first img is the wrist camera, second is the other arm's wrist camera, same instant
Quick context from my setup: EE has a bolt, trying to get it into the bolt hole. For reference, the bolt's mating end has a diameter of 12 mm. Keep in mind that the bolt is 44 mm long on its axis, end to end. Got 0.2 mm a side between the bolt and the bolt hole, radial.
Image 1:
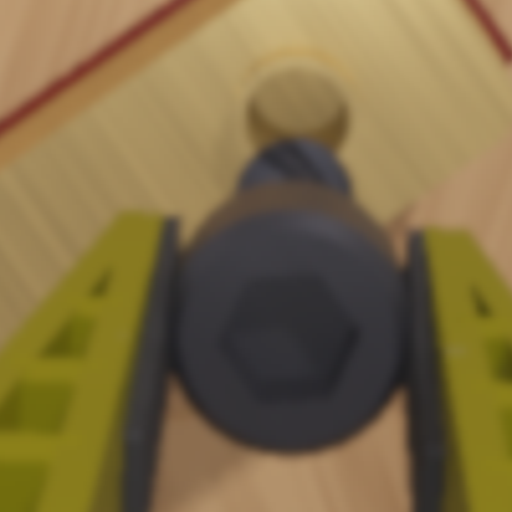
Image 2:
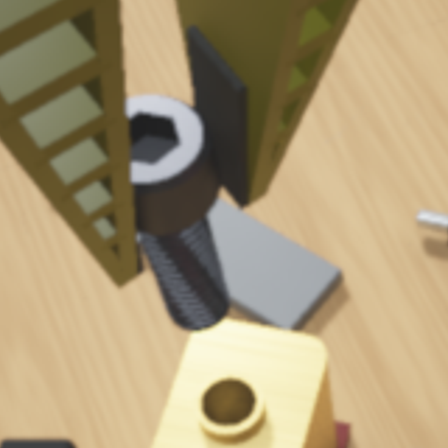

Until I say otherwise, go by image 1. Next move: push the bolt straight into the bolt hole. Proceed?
Yes. It's lined up and straight, so slide it straight in.
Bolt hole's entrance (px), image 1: x=297, y=120
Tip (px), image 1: x=295, y=195
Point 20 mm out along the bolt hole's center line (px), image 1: x=295, y=157
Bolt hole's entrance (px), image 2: x=228, y=402
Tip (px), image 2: x=199, y=306
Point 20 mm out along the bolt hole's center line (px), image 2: x=213, y=354
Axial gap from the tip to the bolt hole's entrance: 36.7 mm
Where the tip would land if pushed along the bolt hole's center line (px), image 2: x=229, y=402
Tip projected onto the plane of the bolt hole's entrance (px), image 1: x=298, y=120
